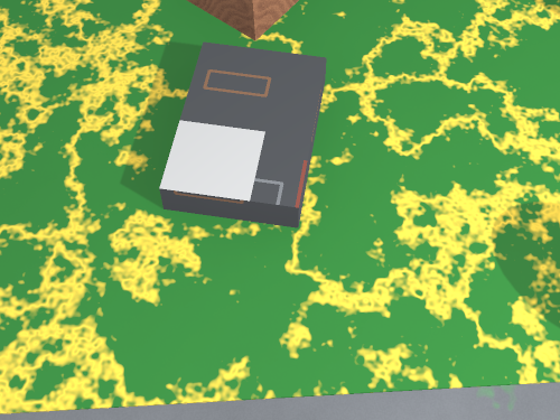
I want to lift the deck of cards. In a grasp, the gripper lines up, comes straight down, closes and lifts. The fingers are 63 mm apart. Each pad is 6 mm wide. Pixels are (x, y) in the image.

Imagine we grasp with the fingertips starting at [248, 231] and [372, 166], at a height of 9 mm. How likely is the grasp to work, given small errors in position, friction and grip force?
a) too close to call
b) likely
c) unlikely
c
